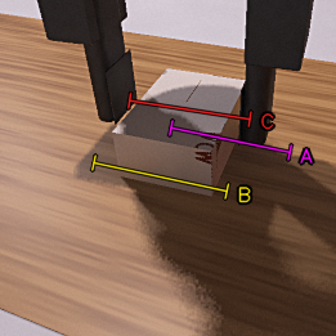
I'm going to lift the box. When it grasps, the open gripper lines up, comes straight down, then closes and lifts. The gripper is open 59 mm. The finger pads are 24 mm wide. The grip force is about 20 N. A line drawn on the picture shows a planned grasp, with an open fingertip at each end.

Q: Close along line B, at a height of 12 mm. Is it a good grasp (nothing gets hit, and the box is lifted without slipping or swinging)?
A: Yes.
